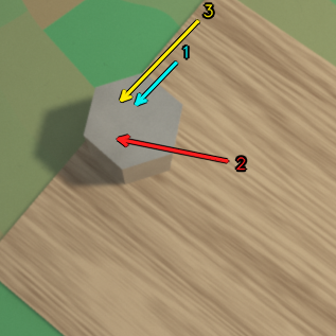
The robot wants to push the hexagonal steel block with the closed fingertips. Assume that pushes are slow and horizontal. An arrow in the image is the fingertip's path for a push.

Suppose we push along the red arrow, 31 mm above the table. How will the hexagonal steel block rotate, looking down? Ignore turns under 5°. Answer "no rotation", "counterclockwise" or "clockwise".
clockwise
